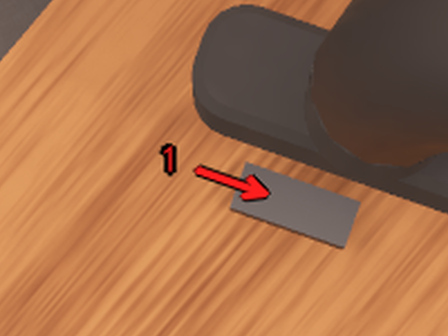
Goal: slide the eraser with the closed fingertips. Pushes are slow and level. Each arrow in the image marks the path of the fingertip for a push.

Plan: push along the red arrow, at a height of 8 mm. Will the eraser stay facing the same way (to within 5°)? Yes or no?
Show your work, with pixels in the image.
The push goes from (198, 170) to (264, 193).
In the image, it goes mostly right.
The center of mass is at (294, 206).
The push's line passes through the center of mass.
Pushing right, through the center of mass, slides it with almost no turn.
Answer: Yes
